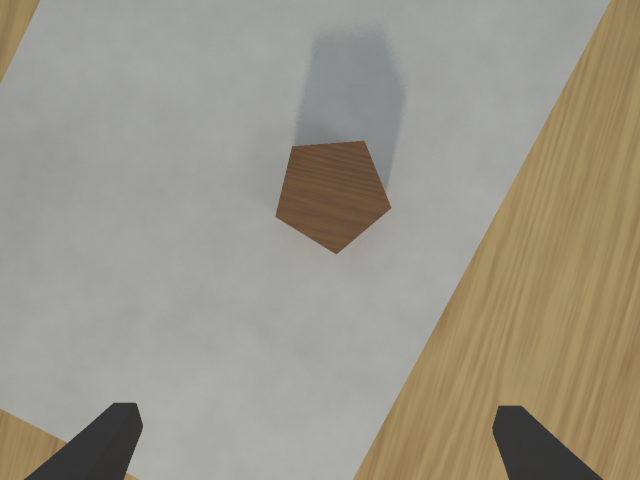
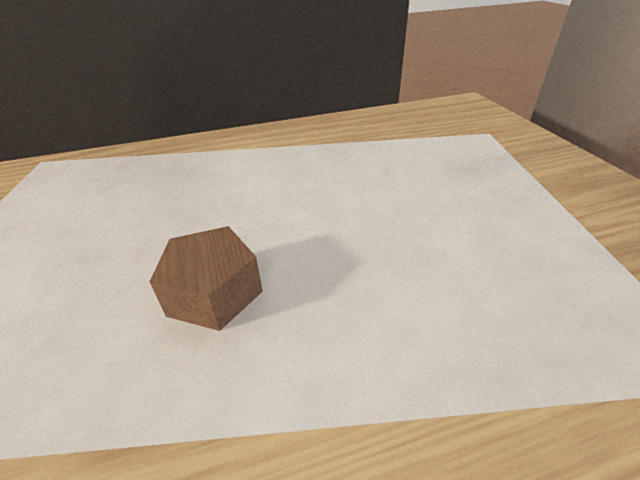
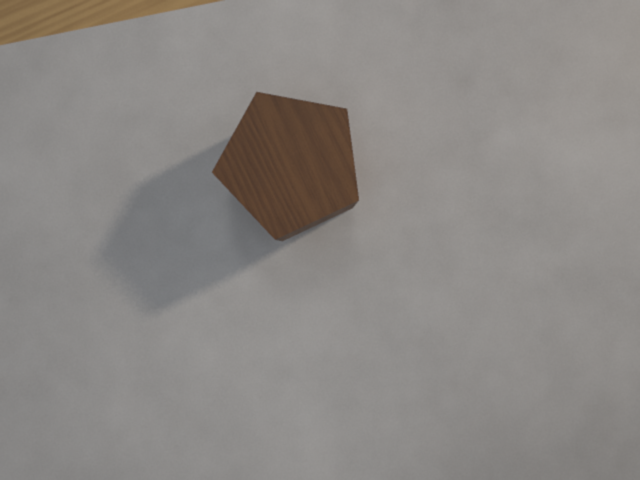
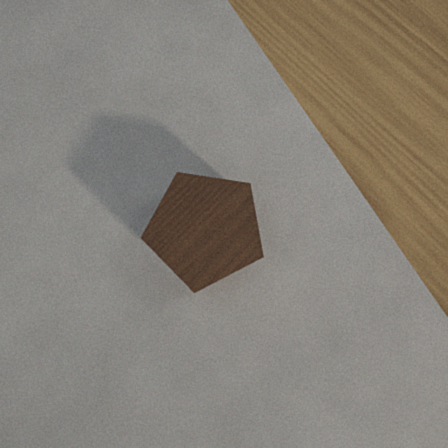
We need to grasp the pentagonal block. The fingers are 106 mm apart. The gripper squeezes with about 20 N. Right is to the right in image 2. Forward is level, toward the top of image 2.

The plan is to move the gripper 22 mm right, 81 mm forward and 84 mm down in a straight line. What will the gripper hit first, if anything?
Nothing
